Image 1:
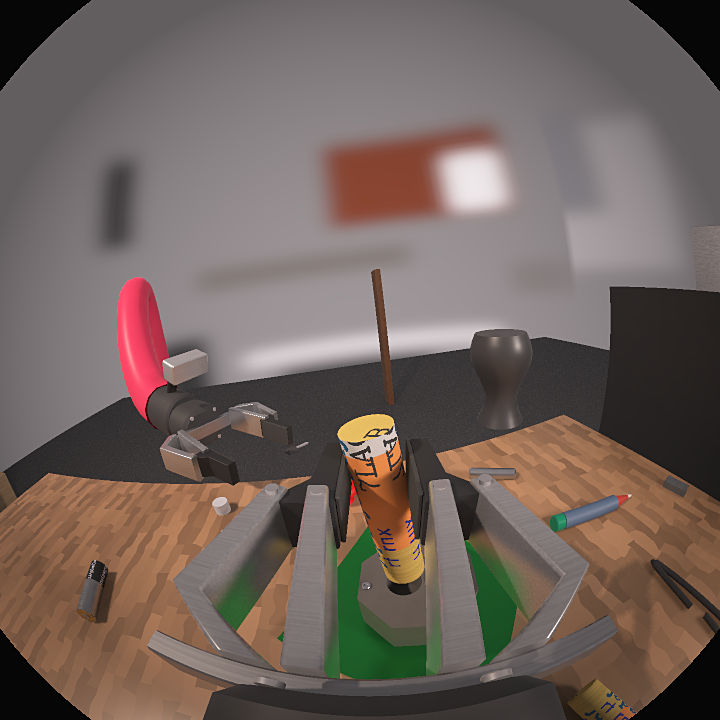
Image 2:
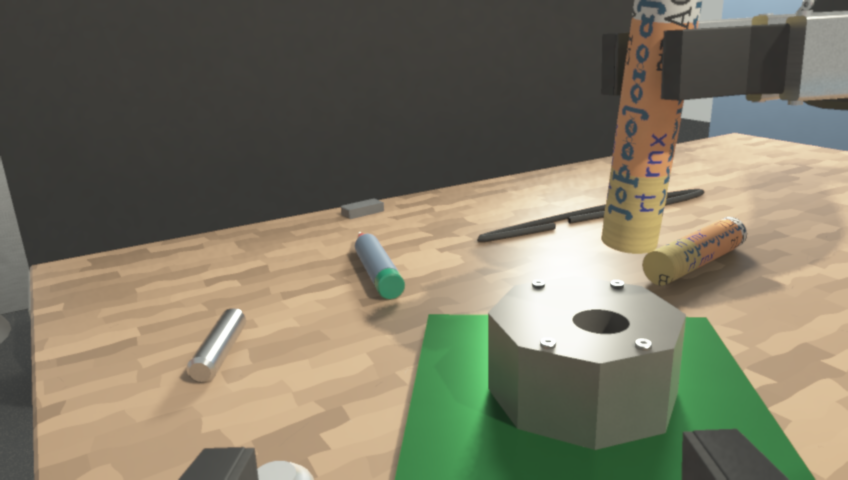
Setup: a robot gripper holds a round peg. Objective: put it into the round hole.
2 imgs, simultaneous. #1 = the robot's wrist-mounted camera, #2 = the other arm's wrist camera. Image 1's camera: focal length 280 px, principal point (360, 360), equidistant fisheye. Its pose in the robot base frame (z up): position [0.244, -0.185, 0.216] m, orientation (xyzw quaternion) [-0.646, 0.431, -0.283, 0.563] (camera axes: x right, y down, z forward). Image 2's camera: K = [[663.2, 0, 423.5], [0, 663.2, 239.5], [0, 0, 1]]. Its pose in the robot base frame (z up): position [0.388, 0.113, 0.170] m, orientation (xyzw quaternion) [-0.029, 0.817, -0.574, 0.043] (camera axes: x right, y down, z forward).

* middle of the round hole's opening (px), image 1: (404, 581)
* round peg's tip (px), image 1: (404, 567)
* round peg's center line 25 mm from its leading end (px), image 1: (397, 542)
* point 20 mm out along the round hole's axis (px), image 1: (403, 565)
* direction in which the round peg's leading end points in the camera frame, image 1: [0.24, 0.95, 0.20]
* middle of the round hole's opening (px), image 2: (600, 321)
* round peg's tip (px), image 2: (628, 241)
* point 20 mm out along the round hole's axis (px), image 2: (603, 276)
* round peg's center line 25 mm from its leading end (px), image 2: (638, 183)
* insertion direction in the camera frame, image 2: [0.04, 0.94, 0.34]
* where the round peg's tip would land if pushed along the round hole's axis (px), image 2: (623, 316)
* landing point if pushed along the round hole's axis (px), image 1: (405, 594)
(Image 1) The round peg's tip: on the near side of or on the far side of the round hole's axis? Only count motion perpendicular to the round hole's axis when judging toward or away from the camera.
near side
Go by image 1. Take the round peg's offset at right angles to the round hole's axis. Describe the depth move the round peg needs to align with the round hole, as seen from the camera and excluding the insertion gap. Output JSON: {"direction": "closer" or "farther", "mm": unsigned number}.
{"direction": "farther", "mm": 11.3}
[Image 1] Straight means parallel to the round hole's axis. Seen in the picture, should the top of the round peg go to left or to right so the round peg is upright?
right
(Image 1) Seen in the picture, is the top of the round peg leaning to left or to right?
left
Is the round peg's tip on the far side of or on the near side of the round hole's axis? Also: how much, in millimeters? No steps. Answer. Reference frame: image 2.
6.9 mm to the far side
